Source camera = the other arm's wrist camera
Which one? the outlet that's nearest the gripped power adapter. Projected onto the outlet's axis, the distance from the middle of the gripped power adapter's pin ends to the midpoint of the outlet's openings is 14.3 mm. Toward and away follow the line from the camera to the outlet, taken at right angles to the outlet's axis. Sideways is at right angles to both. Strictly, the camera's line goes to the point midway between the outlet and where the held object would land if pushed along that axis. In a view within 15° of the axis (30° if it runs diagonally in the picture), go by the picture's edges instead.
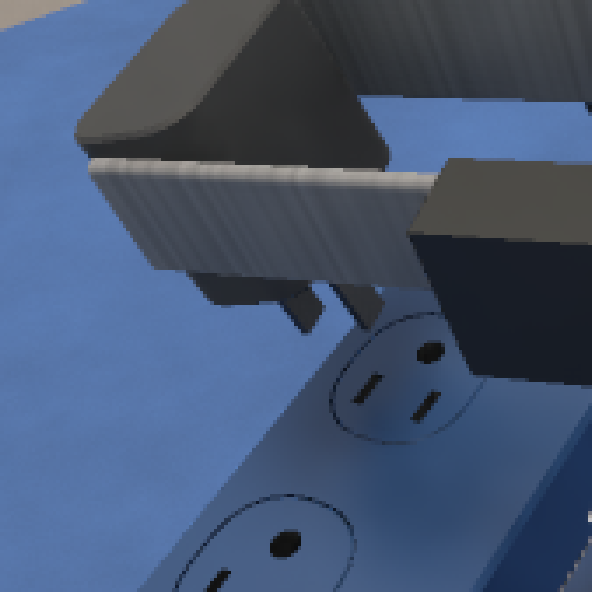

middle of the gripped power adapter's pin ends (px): [357, 298]
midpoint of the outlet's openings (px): [412, 376]
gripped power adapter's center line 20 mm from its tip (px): [294, 210]
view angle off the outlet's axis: 46°
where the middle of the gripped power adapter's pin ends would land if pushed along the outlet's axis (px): [386, 353]
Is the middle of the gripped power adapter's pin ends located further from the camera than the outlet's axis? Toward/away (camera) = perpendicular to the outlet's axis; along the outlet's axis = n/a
yes
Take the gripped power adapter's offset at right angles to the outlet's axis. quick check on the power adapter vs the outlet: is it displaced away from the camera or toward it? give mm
away from the camera, 8 mm
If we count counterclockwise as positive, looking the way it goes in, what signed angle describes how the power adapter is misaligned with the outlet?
12°
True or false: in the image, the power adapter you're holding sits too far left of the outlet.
True
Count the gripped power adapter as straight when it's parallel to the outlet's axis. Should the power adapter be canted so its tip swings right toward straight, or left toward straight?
Left
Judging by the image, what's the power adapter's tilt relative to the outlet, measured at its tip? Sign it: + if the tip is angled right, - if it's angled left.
7°
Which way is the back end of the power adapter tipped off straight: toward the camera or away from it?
The back end is tipped away from the camera.
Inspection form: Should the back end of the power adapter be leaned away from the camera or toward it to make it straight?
The back end should be leaned 8° toward the camera.
